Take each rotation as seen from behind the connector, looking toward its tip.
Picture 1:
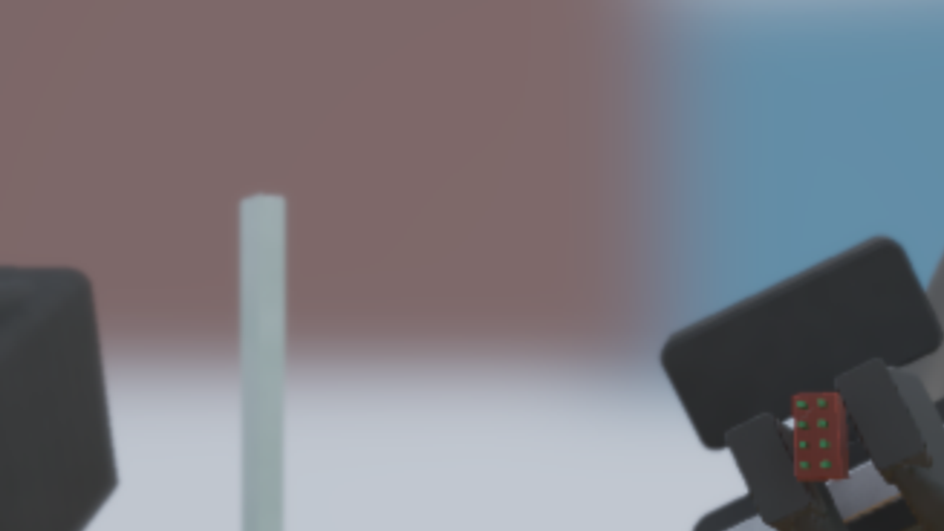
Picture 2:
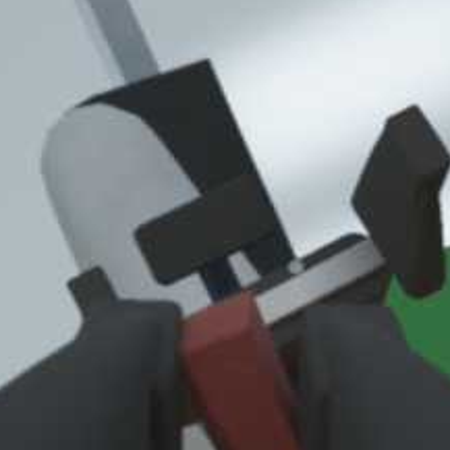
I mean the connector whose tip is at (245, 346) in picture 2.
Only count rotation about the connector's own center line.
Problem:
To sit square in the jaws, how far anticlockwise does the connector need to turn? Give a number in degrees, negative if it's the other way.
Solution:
-23

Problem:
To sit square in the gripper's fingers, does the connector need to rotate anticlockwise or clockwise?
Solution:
clockwise
